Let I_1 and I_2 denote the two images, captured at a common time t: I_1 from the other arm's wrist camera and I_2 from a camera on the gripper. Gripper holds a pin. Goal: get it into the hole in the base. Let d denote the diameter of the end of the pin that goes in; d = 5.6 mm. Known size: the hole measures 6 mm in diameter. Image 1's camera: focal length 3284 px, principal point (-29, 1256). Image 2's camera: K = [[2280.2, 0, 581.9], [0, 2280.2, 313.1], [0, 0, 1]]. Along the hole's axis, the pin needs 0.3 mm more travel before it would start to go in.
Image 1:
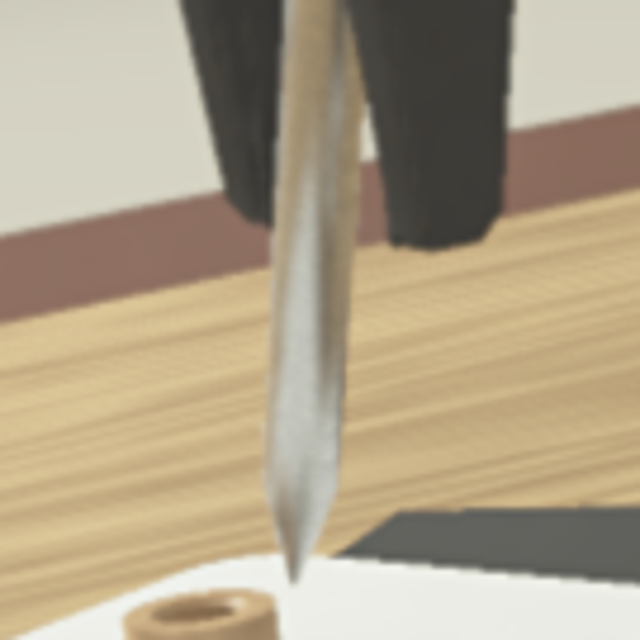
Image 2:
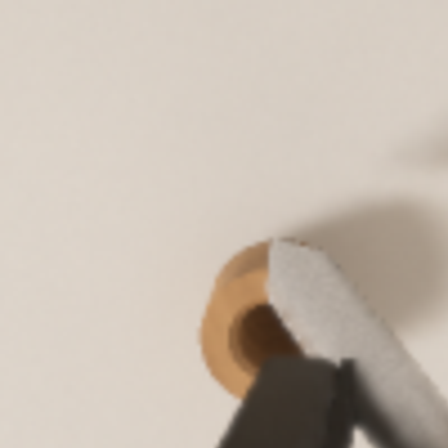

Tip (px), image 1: (294, 582)
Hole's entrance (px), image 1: (198, 609)
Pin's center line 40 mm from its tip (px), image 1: (325, 52)
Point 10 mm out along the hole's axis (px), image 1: (183, 472)
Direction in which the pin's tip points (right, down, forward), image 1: [0.02, 0.72, 0.69]
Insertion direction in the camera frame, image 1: [0.14, 0.90, 0.42]
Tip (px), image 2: (275, 245)
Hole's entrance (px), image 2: (275, 340)
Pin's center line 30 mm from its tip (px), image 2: (395, 405)
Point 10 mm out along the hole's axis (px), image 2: (262, 392)
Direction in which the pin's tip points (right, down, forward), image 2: [-0.37, -0.36, 0.86]
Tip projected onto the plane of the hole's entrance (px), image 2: (275, 243)
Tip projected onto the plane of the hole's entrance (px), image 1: (294, 586)
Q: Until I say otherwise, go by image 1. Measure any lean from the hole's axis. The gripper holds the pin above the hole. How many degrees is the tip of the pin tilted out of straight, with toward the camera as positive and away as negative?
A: -19°
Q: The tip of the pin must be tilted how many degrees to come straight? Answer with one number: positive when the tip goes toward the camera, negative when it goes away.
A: +19°
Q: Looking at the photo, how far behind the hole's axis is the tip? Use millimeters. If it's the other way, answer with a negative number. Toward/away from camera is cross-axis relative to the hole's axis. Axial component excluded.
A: 3.2
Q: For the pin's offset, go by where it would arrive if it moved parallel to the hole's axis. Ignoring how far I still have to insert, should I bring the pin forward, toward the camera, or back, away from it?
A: I should bring it forward.
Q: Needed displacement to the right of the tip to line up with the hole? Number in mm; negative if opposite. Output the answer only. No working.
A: -7.1
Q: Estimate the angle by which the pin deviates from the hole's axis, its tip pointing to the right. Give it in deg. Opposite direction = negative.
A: -8
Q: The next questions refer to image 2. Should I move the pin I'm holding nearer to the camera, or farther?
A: I should move it farther.
